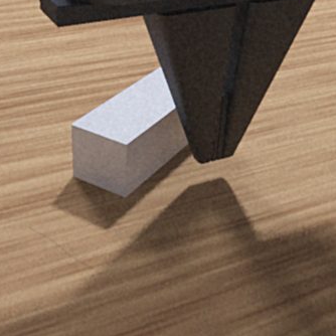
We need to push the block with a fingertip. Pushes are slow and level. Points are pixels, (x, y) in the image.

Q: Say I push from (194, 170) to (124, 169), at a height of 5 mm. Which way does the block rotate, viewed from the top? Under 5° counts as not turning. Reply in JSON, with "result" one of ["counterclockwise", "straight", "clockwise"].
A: {"result": "clockwise"}
